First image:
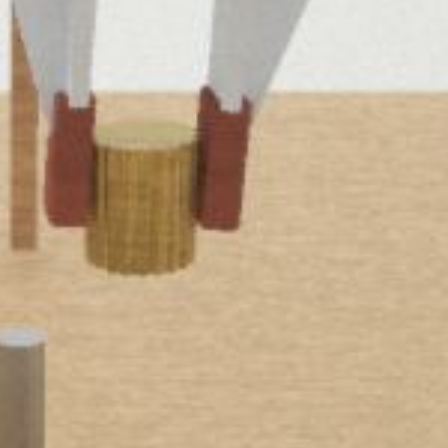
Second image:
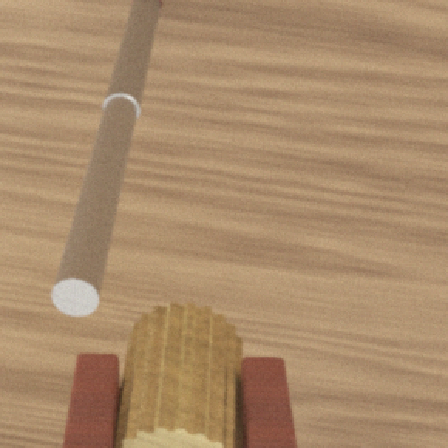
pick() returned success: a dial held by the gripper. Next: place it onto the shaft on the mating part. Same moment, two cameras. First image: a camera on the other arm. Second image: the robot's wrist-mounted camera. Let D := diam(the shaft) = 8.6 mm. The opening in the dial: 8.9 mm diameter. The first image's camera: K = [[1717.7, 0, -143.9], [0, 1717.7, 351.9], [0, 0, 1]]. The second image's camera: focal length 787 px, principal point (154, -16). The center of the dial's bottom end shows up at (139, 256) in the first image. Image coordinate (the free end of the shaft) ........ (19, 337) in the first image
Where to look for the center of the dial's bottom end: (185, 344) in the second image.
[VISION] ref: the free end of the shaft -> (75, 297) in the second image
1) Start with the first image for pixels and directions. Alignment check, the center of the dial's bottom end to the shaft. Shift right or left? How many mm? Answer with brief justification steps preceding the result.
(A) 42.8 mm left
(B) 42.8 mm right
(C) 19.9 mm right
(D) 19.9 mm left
Leading end at (139, 256), shaft at (19, 337)
Gap along the axis ≈ 12.6 mm
Pushed straight on, it lands at (137, 326)
Its miss has a component of 118.0 px right
Scale that way ≈ 5.93 px/mm
Offset = 118.0 / 5.93 = 19.9 mm
Answer: D
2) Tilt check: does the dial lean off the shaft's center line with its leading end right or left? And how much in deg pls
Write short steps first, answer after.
Leading end at (139, 256)
20 mm back along its center line: (142, 142)
If it were straight, that would be at (143, 141)
The difference has a component of 0.8 px left
At about 6.18 px/mm, that's 0.8 / 6.18 = 0.1 mm
Its rear end leans asin(0.1 / 20) = 0° that way
Answer: 0°
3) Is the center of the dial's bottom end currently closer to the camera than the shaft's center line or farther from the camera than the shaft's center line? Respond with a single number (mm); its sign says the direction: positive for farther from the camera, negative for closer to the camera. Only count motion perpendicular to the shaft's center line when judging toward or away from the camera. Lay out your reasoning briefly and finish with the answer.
The first image: leading end at (139, 256), shaft at (19, 337)
The second image: leading end at (185, 344), shaft at (75, 297)
Let g be the gap along the axis, d the offset away from the first image's camera, and s the offset to the right in the first image
s ≈ 19.9 mm
In the first image it looks 13.6 mm out along the axis: 0.93 g + 0.36 d - 0.01 s = 13.6
In the second image it looks 2.8 mm out along the axis: 0.71 g - 0.7 d - 0.09 s = 2.8
Solving: g = 12.5 mm, d = 6.1 mm
Answer: 6.1
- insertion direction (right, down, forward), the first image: [0.03, 0.93, 0.37]
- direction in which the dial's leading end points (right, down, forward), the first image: [0.04, 0.91, 0.40]
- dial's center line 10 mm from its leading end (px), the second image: (181, 399)
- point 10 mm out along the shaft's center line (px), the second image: (64, 342)
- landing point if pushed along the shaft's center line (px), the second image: (189, 287)
